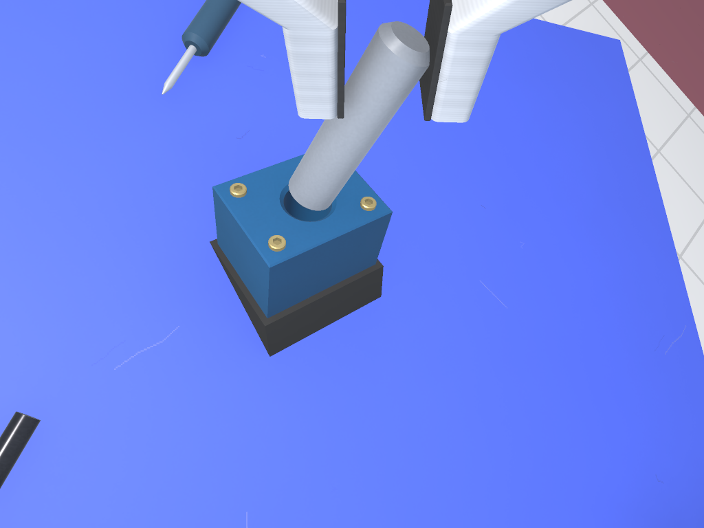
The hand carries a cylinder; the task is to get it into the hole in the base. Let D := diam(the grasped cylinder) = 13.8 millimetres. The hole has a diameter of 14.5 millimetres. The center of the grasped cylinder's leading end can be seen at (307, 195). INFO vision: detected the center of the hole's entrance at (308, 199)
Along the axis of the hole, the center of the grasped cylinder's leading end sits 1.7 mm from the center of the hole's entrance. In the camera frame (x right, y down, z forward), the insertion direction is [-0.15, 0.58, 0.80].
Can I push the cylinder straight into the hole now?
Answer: No. Swing the cylinder's tail end 19° left, pivoting on its tip. Then slide it straight in.
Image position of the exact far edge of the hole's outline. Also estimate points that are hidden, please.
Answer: (310, 182)
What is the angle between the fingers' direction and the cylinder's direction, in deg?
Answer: 26°
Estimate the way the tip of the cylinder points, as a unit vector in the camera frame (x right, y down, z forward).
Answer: [-0.46, 0.53, 0.71]
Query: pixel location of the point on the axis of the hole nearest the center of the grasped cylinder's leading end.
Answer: (308, 195)
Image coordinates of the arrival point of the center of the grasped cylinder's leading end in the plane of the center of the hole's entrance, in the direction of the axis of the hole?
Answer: (307, 199)
